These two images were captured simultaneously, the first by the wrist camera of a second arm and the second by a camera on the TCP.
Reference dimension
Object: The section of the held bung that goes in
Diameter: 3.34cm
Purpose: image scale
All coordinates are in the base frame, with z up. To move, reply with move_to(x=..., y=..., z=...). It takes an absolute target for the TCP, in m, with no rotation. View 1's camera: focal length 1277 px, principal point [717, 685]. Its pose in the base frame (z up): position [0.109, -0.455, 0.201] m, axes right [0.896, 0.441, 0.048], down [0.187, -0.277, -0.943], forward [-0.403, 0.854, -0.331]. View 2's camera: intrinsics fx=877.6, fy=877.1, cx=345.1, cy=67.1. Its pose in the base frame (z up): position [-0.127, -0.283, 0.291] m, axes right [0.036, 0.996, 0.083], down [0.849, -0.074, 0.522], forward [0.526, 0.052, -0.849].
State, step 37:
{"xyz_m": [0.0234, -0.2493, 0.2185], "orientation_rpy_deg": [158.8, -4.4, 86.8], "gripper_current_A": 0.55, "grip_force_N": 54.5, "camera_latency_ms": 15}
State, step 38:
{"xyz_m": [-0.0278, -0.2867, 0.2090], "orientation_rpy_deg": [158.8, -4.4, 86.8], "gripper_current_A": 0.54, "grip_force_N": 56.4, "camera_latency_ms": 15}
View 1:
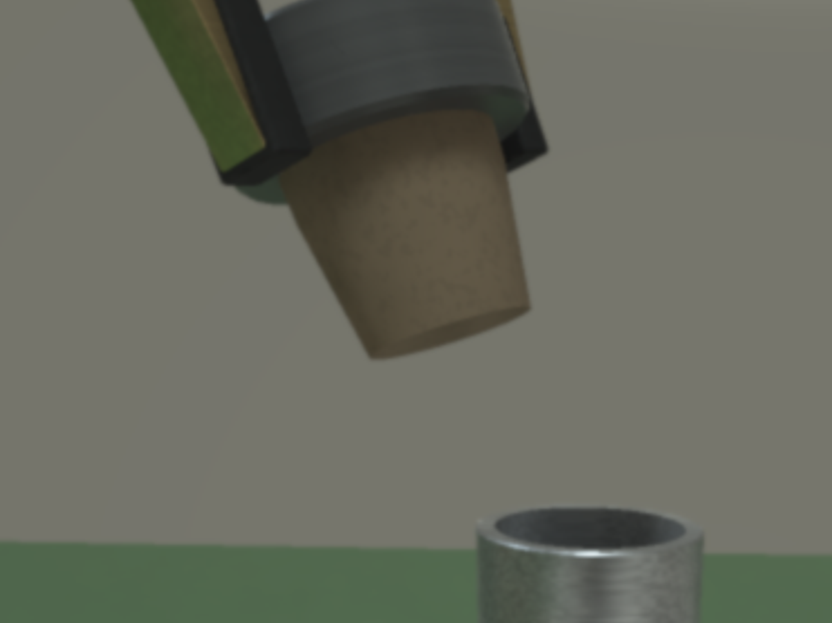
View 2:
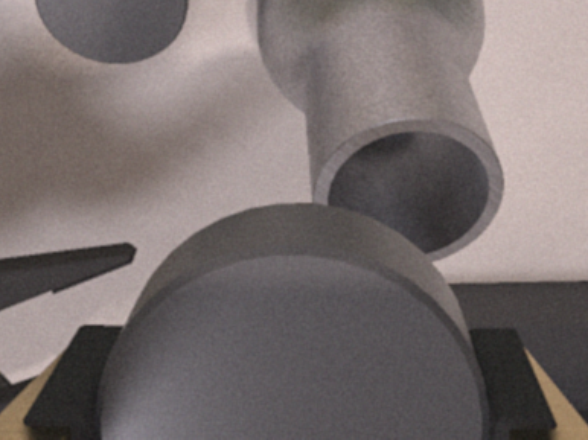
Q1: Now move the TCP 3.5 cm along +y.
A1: move_to(x=-0.0278, y=-0.2517, z=0.2090)

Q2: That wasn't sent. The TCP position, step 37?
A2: [0.0234, -0.2493, 0.2185]

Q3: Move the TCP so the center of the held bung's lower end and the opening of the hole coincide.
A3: move_to(x=-0.0151, y=-0.2643, z=0.1758)
